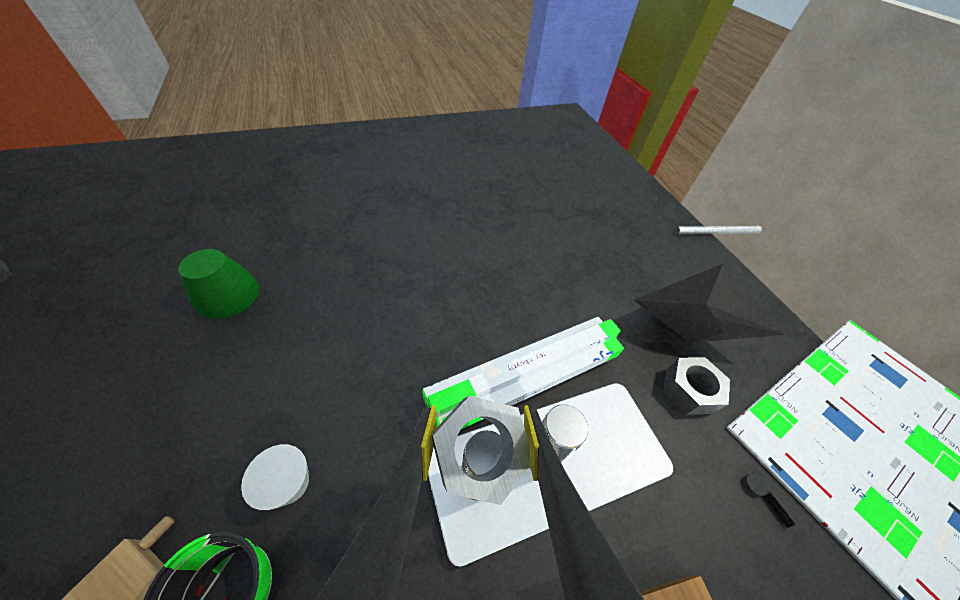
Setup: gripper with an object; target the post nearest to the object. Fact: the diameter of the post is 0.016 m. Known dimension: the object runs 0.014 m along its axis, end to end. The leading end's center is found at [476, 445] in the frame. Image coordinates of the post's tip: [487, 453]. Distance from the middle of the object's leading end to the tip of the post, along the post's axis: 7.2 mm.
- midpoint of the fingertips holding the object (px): [480, 419]
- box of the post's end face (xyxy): [465, 431, 509, 477]
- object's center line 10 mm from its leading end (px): [482, 447]
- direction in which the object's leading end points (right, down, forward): [-0.18, 0.32, 0.93]
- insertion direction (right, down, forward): [-0.07, 0.61, 0.79]
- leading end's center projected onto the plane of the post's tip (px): [474, 451]
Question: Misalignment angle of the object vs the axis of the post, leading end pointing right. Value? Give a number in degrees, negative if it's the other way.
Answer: -6
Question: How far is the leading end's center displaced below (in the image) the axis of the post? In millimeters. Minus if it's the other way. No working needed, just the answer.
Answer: -0.5
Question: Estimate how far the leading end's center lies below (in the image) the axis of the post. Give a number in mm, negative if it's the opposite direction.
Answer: -0.5
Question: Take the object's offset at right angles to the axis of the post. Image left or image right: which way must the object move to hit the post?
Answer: Image right
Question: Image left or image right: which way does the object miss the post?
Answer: Image left
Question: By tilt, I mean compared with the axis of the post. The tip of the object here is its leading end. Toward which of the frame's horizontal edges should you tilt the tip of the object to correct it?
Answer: Toward the bottom edge
